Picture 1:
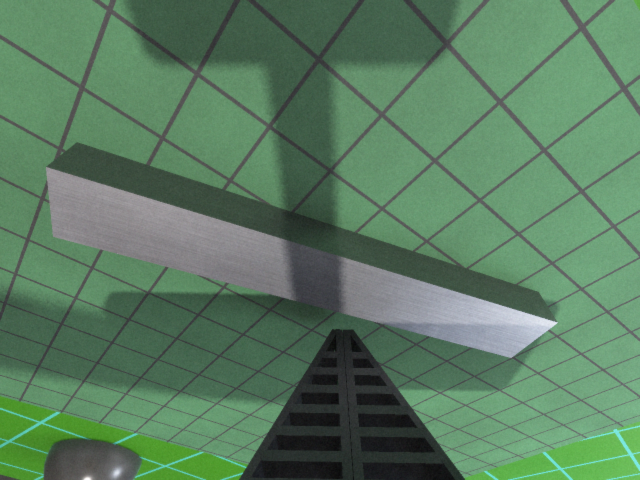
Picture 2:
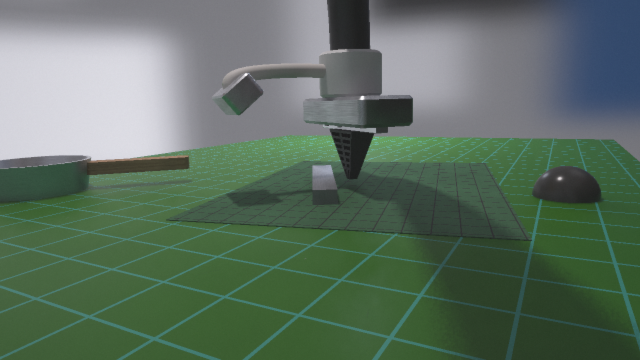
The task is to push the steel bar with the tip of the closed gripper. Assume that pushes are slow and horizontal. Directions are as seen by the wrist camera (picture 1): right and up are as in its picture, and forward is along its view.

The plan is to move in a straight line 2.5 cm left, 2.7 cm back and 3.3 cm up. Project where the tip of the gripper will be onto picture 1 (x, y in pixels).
[263, 250]

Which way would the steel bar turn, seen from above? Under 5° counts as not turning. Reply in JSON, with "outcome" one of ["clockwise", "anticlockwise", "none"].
{"outcome": "clockwise"}
